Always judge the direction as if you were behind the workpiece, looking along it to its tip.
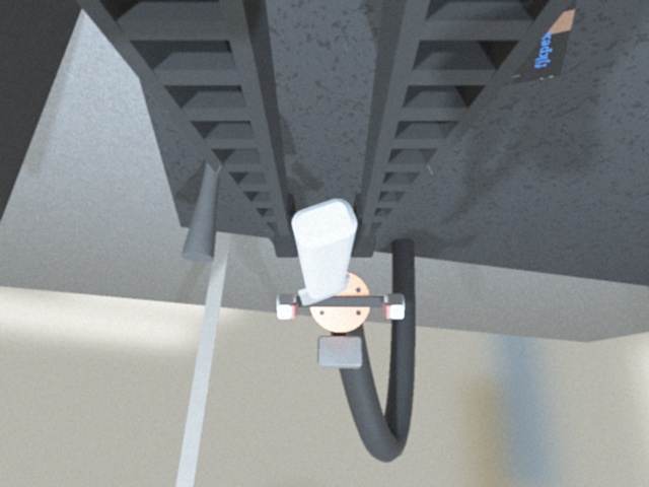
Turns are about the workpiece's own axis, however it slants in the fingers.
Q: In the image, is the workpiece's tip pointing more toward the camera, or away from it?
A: Away
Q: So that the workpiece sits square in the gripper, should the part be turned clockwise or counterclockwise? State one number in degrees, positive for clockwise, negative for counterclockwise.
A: +20.1
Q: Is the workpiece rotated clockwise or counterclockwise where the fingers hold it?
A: Counterclockwise
